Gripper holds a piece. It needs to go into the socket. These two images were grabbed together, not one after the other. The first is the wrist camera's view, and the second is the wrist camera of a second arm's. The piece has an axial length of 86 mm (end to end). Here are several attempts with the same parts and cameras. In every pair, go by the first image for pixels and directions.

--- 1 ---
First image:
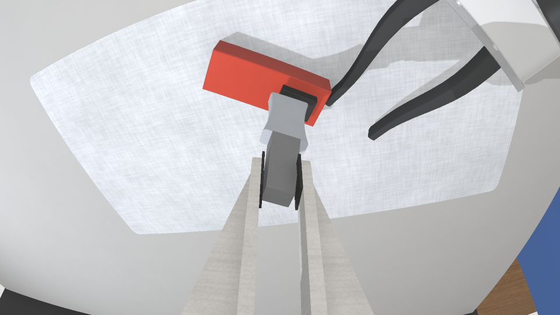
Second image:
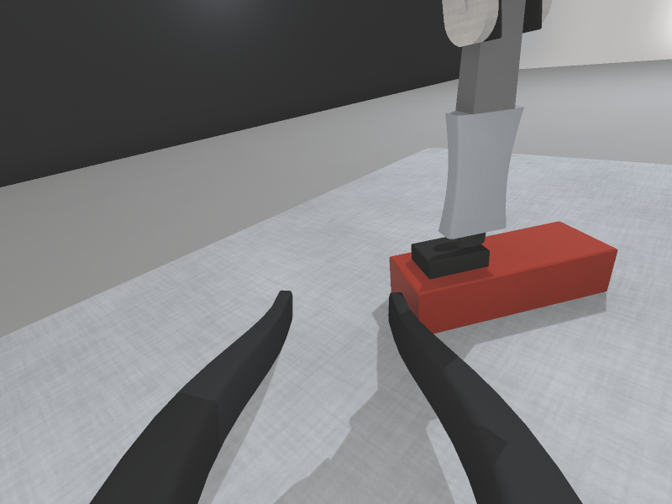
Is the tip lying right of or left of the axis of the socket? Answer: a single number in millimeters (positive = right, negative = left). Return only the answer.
-4.5
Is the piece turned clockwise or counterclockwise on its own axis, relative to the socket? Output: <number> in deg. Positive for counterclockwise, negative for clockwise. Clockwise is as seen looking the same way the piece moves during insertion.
3
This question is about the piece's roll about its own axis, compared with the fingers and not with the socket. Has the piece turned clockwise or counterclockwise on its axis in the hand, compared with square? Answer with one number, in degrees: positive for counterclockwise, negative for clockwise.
-13
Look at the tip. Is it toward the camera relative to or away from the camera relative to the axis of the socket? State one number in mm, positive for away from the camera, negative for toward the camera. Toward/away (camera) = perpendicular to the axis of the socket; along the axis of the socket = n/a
-6.3
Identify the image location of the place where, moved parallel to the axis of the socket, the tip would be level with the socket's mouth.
(288, 97)

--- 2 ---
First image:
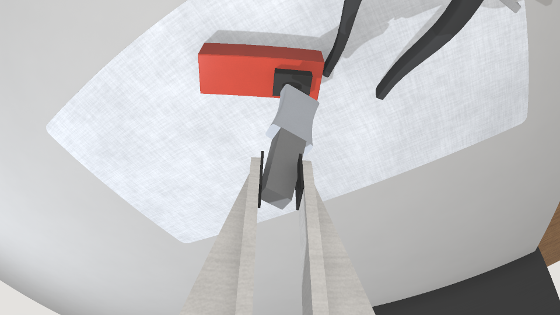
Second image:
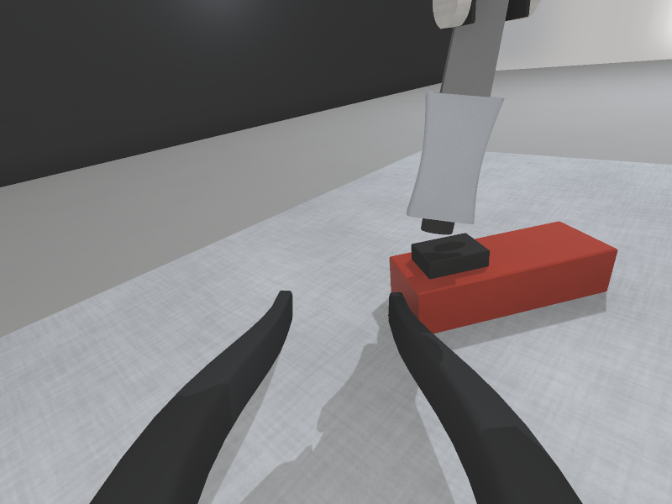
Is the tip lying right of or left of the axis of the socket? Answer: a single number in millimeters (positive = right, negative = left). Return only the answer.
5.2
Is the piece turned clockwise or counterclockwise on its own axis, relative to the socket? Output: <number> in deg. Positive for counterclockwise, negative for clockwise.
-23
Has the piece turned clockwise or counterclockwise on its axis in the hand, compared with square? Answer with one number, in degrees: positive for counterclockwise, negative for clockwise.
-23
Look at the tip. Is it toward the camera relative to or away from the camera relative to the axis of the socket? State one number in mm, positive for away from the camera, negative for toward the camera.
1.1
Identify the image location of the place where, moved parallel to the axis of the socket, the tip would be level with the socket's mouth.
(300, 87)

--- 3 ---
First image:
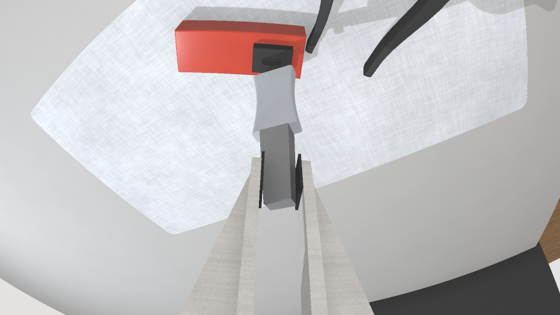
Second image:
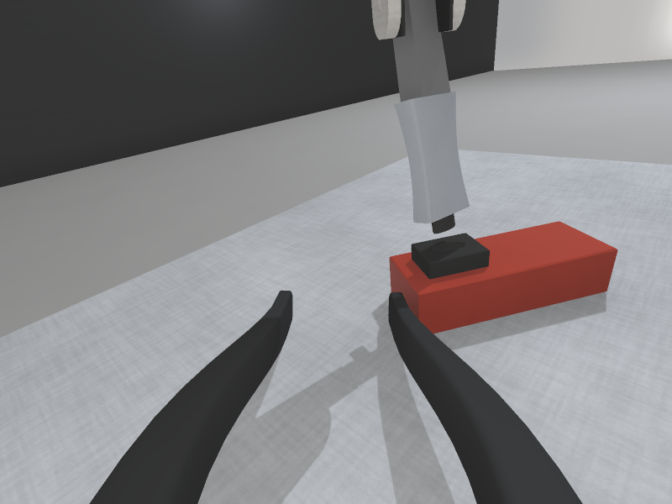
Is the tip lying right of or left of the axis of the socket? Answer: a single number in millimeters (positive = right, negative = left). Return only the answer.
1.5
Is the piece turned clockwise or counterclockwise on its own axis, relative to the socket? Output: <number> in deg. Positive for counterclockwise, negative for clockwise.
25
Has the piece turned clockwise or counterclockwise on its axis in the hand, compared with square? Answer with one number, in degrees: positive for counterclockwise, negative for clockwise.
25
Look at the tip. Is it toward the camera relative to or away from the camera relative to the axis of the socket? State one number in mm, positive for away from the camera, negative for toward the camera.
1.2
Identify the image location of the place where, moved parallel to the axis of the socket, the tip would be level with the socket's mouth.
(274, 63)

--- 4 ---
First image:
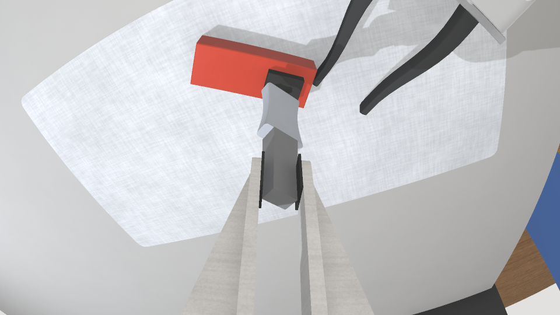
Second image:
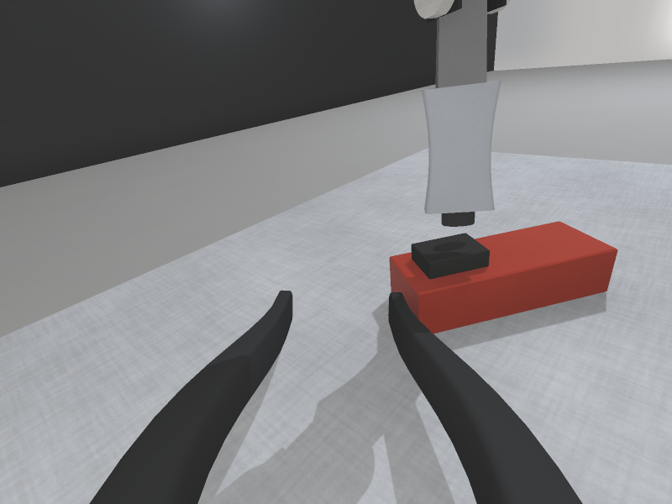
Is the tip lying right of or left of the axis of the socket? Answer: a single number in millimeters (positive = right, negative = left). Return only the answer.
-1.8
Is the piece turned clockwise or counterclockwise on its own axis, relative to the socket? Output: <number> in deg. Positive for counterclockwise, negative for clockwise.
-21
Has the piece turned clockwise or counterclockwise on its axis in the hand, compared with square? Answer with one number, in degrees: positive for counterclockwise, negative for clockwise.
-32
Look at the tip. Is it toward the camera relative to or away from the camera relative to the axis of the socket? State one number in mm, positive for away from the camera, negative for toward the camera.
-2.3
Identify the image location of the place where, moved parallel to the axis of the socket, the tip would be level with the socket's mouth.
(280, 85)
